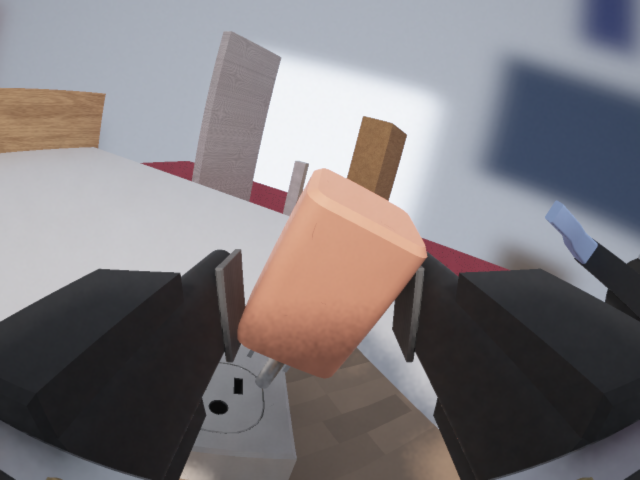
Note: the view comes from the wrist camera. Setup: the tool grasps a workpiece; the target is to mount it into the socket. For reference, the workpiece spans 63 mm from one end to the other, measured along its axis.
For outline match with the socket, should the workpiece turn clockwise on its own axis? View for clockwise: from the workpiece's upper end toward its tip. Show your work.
Across its tip, its midline runs from [244, 361] to [285, 377]
Matched to the socket, that would run from [244, 364] to [285, 374]
So it's rolled about 11° clockwise
Answer: No

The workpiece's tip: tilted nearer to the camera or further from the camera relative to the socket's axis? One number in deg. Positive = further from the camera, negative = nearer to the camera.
8

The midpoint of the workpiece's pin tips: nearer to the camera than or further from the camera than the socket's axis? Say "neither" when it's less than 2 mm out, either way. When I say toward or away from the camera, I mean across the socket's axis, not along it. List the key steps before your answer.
Tip at [265, 369], socket at [219, 394]
Gap along the axis ≈ 13.3 mm
Pushed straight in, it lands at [259, 396]
Its miss has a component of 5.2 px further from the camera
Scale that way ≈ 2.09 px/mm
Offset = 5.2 / 2.09 = 2.5 mm
Answer: Further

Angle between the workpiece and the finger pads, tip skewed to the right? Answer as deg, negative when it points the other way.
-27

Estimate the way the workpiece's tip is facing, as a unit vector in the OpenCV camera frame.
[-0.46, 0.80, 0.39]

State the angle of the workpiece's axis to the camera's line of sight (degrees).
42°

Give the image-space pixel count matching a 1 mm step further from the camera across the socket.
2.1

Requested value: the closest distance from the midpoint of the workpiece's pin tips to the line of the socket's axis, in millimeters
13.9 mm
